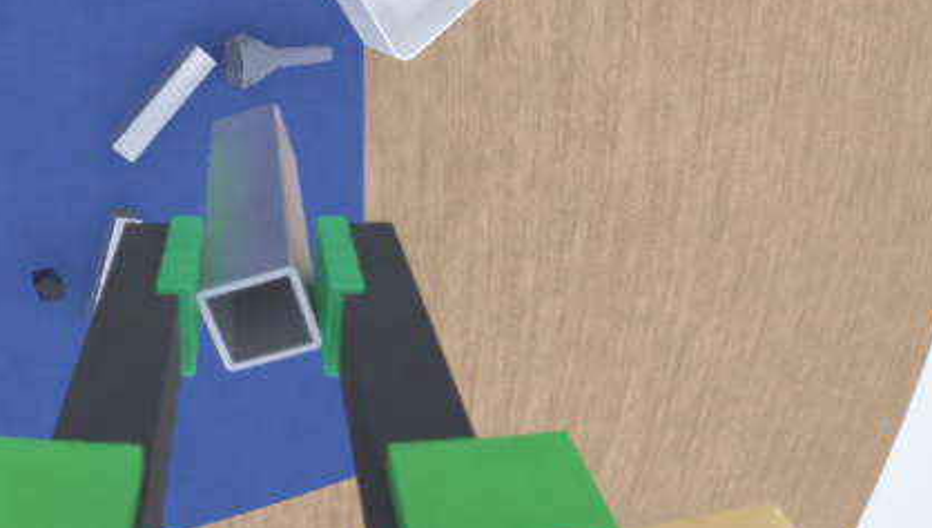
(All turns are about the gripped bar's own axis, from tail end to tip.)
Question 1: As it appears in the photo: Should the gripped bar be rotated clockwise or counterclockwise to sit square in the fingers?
clockwise

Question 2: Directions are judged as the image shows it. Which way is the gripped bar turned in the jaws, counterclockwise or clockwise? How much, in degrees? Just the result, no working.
counterclockwise, 18°

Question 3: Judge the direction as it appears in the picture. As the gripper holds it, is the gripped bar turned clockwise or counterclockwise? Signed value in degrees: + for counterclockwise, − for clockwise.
18
